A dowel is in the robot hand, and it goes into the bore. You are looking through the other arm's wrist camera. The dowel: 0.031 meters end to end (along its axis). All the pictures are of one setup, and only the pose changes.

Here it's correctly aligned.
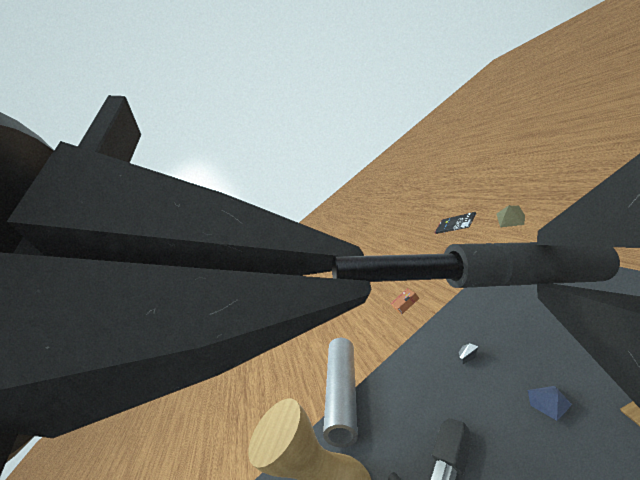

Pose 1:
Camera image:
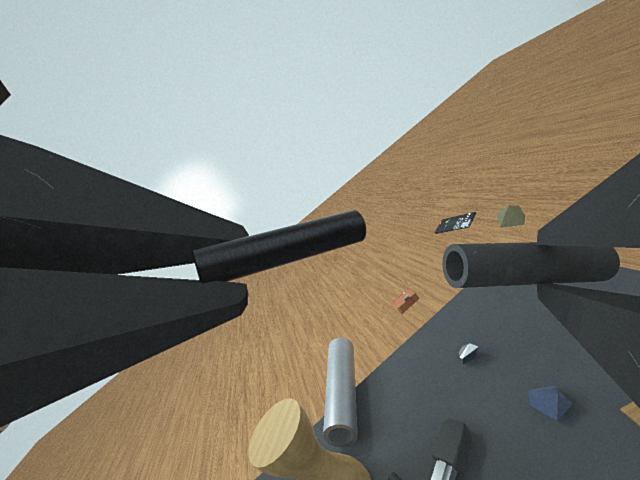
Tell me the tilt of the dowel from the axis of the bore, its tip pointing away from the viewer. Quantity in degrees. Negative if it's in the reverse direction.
14
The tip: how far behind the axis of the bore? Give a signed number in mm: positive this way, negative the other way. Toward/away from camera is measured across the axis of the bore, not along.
-14
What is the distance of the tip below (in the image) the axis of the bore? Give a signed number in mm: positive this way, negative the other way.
-10
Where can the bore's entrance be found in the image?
[454, 265]
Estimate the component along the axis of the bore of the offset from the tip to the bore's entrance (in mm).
29

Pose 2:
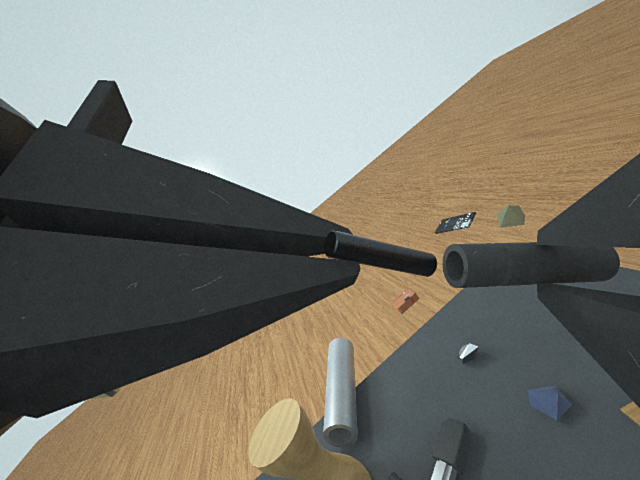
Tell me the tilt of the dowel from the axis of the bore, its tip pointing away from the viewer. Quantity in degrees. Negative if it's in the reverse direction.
17
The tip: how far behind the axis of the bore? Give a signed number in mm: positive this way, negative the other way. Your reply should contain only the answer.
6
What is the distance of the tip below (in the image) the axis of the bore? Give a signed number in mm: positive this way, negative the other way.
0
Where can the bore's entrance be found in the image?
[454, 265]
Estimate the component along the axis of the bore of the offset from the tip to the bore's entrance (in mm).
4

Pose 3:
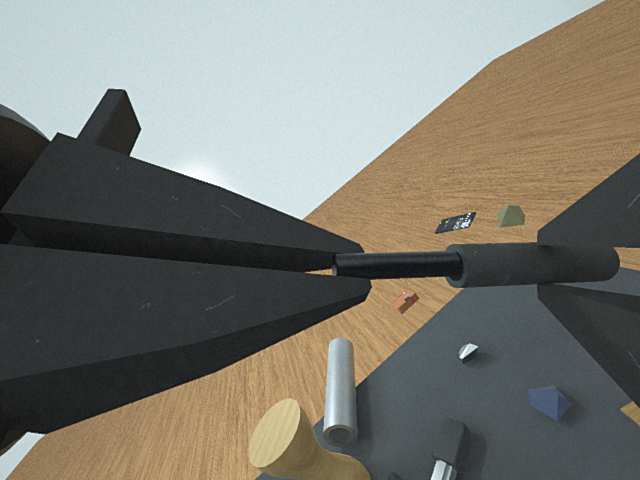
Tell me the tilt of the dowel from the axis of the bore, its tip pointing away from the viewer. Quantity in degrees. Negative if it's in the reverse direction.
0
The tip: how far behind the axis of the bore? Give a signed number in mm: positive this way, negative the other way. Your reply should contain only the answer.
-1
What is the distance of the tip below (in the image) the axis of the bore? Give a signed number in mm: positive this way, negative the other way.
-1
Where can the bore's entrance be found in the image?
[454, 265]
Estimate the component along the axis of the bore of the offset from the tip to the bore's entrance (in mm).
1

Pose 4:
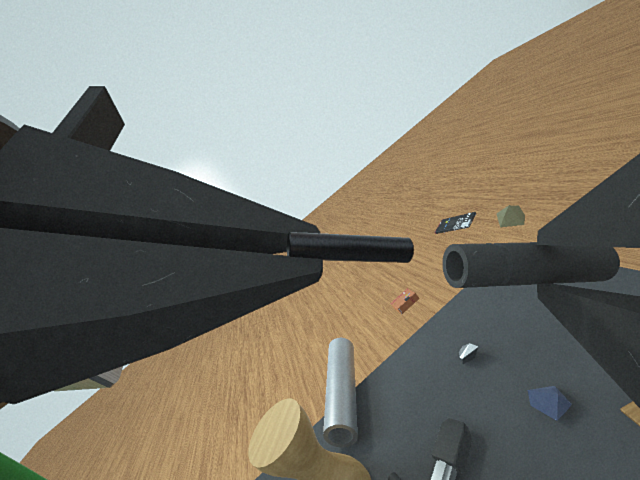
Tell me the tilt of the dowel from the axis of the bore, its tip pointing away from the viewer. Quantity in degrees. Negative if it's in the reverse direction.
4
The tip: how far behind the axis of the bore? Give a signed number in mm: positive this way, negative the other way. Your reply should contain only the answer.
1
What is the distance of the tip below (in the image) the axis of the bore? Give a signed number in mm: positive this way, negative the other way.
-4
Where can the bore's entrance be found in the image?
[454, 265]
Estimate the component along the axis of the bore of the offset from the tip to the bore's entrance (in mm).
12

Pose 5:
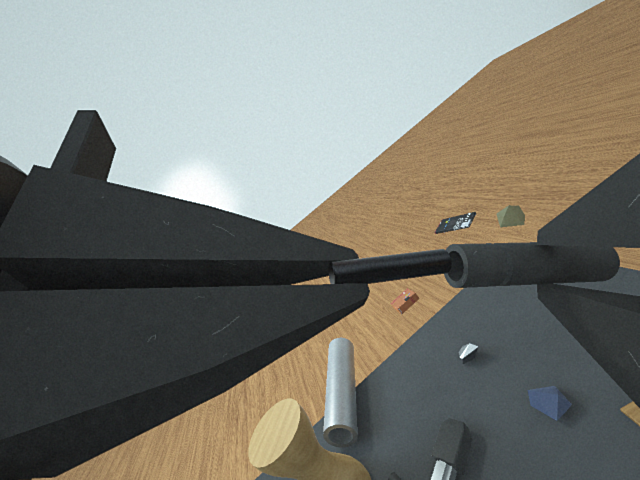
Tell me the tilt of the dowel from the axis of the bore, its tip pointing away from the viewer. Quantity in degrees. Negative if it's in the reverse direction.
3
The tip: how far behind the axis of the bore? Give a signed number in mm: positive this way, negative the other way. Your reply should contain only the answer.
2
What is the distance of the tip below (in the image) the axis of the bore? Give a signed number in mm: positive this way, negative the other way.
-1
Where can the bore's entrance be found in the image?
[454, 265]
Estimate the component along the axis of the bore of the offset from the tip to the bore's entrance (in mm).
1
